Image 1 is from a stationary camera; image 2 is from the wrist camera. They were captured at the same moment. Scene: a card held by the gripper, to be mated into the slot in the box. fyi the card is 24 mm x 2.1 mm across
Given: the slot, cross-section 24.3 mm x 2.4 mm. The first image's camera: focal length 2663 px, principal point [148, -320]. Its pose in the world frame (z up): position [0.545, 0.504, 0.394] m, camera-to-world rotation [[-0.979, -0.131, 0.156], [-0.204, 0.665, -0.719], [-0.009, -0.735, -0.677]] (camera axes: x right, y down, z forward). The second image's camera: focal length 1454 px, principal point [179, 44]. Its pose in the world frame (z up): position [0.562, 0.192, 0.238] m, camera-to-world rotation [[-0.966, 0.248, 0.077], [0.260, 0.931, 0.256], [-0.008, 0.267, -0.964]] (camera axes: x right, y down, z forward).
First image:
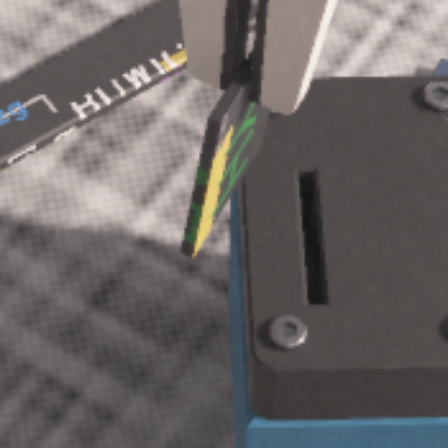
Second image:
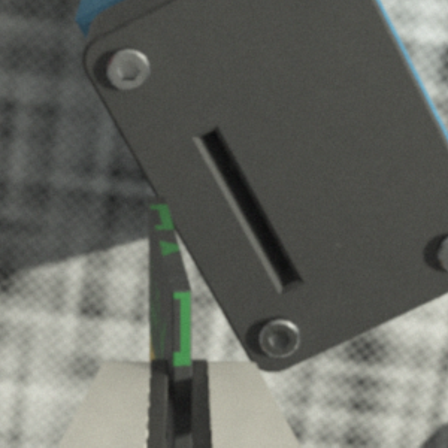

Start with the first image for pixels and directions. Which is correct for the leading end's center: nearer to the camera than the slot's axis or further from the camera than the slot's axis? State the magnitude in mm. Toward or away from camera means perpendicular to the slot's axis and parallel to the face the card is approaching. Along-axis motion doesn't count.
1.1 mm nearer

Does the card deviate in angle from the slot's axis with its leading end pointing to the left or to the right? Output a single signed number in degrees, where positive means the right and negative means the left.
-7

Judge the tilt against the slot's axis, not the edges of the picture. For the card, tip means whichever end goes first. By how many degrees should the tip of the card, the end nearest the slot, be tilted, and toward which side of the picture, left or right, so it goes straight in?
7° to the right

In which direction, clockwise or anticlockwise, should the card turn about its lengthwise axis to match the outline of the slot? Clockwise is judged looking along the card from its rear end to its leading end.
anticlockwise

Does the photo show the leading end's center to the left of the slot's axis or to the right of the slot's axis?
left

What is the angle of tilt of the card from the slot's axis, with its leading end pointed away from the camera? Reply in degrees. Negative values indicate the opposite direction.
-1

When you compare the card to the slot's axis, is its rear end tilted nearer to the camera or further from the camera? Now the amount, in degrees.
1° further
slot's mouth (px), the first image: [311, 234]
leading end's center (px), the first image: [221, 198]
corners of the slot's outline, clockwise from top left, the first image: [298, 169], [313, 169], [324, 302], [308, 302]
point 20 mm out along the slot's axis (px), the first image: [315, 153]
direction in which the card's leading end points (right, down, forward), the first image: [-0.11, 0.73, 0.67]
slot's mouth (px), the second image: [249, 211]
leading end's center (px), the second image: [156, 285]
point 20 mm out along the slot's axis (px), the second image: [255, 274]
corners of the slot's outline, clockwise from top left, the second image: [198, 139], [214, 130], [298, 281], [282, 289]
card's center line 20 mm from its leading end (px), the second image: [171, 349]
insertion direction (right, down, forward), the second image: [0.01, -0.27, 0.96]
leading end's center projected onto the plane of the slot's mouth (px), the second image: [158, 255]
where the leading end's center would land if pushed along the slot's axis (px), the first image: [220, 236]

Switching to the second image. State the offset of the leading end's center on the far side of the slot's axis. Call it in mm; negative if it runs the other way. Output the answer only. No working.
6.1

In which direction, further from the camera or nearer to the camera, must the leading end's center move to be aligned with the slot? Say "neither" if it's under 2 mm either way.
nearer

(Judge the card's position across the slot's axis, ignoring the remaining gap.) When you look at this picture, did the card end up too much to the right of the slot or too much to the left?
left

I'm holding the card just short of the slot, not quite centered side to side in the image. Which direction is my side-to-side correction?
Rightward.

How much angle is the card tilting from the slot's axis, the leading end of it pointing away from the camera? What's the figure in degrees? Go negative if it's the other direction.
3

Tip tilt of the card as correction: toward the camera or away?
As correction, the tip should be tilted 3° toward the camera.

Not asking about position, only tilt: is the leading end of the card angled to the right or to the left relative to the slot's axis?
left

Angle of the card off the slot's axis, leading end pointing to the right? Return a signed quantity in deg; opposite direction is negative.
-6
